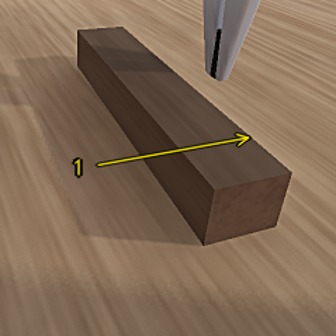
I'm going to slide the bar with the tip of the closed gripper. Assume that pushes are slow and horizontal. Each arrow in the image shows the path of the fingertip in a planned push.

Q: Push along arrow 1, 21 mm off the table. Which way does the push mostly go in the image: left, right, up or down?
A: right

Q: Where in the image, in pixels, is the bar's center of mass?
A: (150, 102)

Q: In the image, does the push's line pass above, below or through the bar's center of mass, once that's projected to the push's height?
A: Below it

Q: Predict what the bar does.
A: It slides, and turns counterclockwise by about 25° (seen from above).
